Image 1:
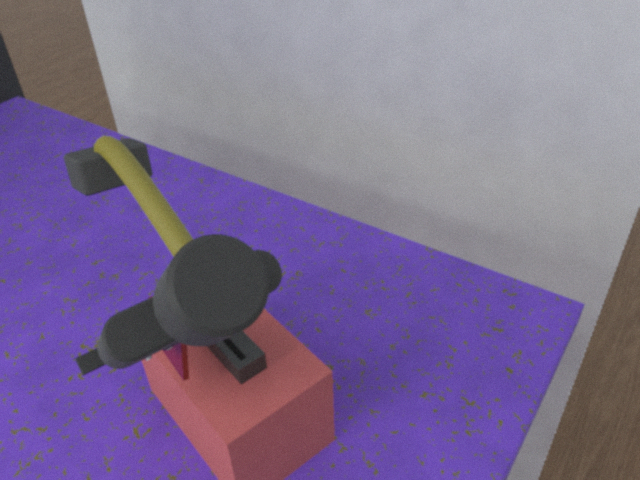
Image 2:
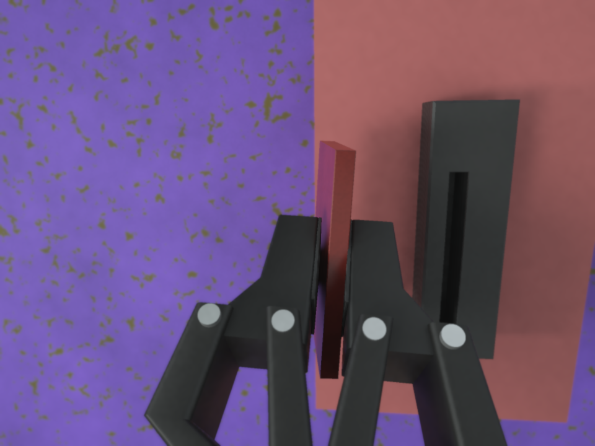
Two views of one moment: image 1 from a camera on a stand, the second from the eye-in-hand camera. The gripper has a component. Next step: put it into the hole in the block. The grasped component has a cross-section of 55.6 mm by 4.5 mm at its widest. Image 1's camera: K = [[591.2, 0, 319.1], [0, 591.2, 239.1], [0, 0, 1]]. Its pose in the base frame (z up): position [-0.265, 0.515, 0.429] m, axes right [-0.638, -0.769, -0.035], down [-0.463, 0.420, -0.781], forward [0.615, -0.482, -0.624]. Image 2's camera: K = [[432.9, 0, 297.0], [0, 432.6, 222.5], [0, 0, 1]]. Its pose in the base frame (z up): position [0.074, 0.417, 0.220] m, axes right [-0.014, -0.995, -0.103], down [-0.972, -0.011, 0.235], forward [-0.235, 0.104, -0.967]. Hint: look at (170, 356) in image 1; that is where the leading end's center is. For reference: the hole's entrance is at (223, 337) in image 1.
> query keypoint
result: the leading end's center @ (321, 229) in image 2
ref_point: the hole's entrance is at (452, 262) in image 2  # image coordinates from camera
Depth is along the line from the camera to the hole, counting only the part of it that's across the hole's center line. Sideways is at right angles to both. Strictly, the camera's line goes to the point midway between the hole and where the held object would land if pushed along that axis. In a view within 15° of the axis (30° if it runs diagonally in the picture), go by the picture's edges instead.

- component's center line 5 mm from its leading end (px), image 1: (169, 351)
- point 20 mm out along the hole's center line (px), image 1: (220, 319)
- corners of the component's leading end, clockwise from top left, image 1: (152, 335), (157, 333), (189, 378), (183, 381)
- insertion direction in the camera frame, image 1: [0.03, 0.78, 0.62]
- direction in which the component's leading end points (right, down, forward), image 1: [-0.07, 0.83, 0.55]
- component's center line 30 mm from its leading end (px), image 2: (332, 259)
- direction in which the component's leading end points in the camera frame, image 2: [-0.04, -0.24, 0.97]
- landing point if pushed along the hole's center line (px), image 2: (321, 229)
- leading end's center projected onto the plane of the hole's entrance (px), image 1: (170, 357)
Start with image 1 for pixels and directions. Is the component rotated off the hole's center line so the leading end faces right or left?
left
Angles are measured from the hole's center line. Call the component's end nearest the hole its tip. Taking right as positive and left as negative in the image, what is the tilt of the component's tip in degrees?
-8°
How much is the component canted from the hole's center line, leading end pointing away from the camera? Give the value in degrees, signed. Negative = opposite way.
-3
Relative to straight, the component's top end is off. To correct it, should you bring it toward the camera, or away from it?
toward
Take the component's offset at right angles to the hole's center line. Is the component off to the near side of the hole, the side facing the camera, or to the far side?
near
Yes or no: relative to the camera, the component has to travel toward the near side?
No
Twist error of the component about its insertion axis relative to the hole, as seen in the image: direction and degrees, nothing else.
clockwise 4°
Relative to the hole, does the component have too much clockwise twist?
Yes.
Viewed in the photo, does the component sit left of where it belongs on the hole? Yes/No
Yes
